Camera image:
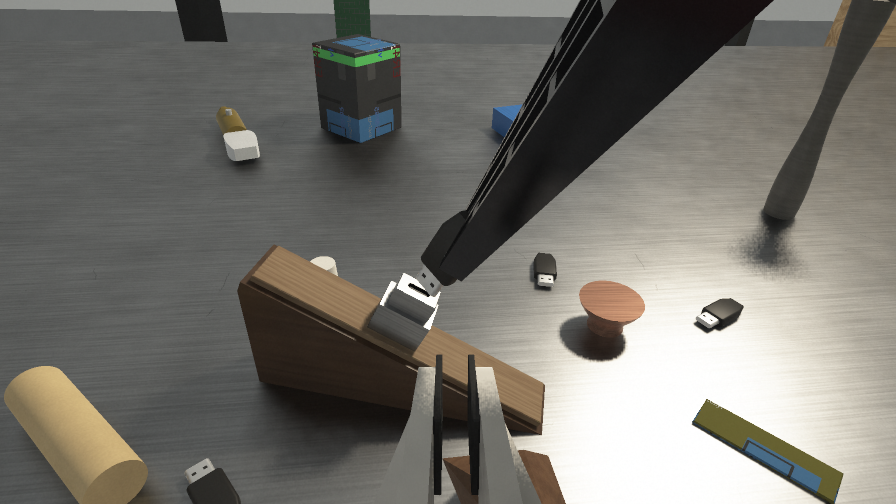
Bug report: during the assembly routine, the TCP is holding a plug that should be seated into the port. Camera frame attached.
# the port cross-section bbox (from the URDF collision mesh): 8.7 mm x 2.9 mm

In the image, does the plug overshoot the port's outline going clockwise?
Yes.
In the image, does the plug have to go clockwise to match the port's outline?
No.
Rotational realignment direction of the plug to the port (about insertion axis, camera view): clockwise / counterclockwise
counterclockwise
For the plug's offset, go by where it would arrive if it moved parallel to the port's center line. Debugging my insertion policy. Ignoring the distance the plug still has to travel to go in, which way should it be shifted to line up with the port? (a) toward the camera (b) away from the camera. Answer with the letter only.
b
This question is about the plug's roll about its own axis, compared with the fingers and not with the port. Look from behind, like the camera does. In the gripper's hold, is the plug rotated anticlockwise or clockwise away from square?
It's rotated clockwise by 30.0 degrees.
